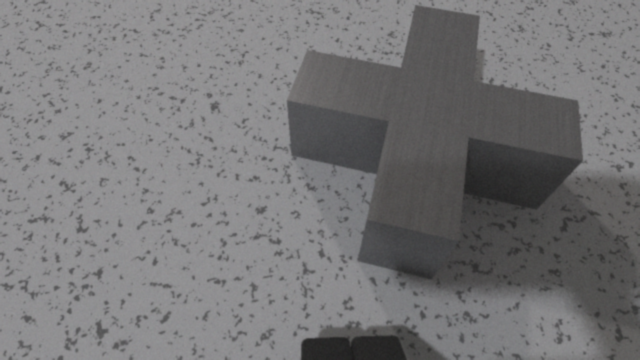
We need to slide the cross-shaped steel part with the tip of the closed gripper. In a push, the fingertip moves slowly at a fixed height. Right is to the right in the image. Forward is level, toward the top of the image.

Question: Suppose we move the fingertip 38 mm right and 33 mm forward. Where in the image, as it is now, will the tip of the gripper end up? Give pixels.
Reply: (478, 232)

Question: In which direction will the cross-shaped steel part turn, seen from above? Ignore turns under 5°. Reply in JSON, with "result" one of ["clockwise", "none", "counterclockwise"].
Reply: {"result": "counterclockwise"}
